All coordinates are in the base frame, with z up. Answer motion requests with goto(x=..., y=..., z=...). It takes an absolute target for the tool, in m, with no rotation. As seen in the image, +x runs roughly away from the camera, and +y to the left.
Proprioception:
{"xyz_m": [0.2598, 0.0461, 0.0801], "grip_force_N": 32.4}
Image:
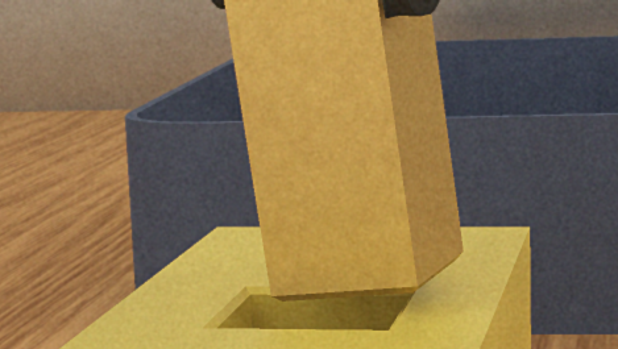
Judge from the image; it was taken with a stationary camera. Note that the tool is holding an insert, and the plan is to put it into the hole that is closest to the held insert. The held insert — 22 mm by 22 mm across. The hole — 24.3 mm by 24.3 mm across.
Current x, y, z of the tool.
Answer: [0.2598, 0.0461, 0.0801]

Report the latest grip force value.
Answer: 32.4 N

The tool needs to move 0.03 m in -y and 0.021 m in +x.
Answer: goto(x=0.2808, y=0.0161, z=0.0801)
